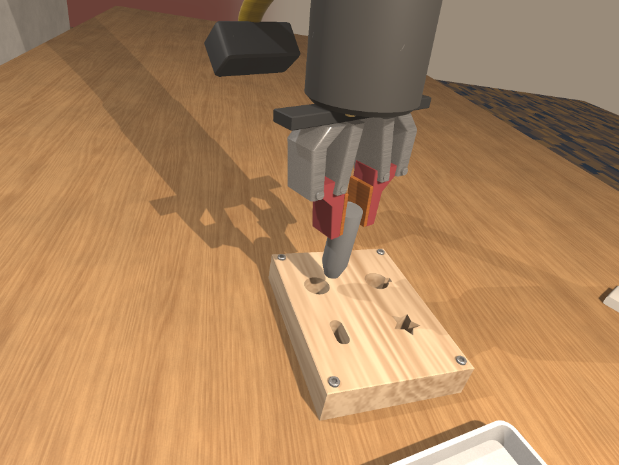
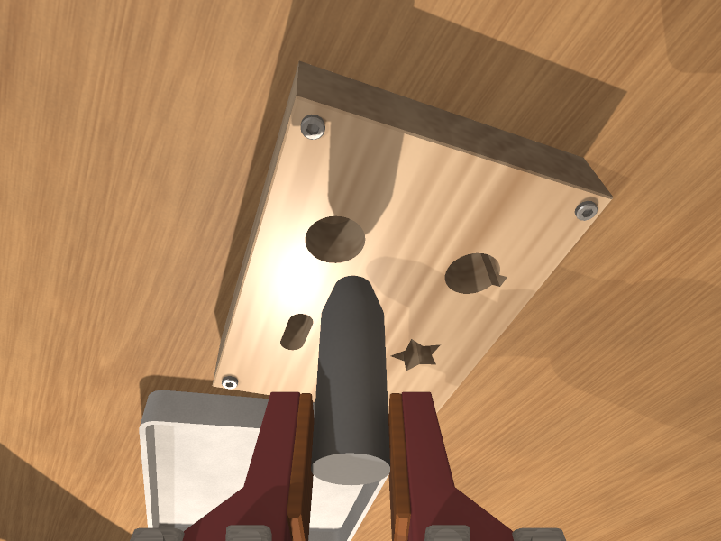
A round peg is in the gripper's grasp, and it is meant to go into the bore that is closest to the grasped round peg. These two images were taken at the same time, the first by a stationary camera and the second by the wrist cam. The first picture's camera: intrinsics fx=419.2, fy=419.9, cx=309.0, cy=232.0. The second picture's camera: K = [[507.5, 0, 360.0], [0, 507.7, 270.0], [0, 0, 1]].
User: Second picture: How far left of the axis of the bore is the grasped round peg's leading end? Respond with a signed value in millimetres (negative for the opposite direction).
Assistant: -4.1
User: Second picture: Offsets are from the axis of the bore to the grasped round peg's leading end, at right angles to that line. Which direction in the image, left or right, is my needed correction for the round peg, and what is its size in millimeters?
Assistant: Left, 4.1 mm
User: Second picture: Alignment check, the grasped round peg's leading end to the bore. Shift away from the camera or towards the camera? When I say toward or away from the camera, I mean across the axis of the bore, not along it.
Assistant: towards
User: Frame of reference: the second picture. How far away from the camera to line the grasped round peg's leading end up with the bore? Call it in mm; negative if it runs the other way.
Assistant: -6.0
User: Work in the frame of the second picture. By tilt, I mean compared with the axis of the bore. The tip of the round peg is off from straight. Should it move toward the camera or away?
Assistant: away
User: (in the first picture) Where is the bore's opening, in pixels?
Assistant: (316, 285)
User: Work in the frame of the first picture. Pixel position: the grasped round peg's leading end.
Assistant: (331, 273)
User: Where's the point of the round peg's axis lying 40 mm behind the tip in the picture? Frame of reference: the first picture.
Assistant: (345, 221)
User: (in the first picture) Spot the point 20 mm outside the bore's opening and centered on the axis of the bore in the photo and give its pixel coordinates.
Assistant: (322, 260)
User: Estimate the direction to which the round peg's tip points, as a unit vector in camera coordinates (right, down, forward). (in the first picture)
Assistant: [-0.16, 0.78, 0.60]
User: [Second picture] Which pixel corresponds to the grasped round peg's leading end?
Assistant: (353, 288)
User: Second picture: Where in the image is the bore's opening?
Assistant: (335, 240)
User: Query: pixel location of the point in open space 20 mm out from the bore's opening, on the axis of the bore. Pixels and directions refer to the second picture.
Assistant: (337, 291)
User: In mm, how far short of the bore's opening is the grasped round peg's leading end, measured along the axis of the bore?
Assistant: 13.1 mm
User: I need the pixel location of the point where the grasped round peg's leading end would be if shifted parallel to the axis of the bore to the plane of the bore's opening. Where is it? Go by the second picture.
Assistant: (350, 256)
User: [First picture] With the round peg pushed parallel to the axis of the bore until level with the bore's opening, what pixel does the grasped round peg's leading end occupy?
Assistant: (327, 289)
